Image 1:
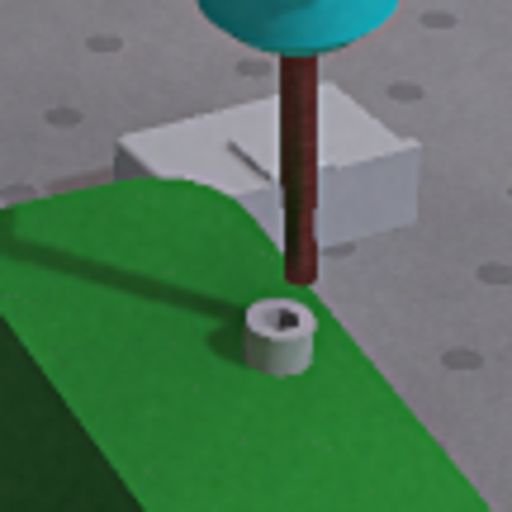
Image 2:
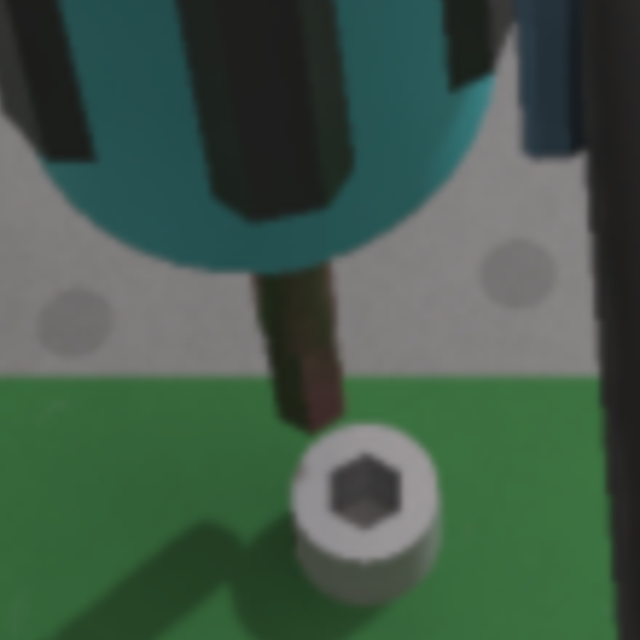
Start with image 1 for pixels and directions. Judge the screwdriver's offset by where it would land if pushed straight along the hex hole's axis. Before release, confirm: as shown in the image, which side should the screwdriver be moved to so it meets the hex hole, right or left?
Left

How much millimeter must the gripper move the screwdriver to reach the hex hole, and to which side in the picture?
2 mm to the left

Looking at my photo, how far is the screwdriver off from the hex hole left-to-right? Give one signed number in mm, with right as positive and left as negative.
+2 mm

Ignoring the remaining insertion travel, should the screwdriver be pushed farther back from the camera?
No.

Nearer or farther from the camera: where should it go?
nearer

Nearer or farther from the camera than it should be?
farther

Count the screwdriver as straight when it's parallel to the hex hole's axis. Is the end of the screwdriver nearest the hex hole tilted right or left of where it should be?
right

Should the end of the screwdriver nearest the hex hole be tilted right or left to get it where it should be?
left

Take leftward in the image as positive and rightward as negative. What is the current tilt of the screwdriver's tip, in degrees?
-5°
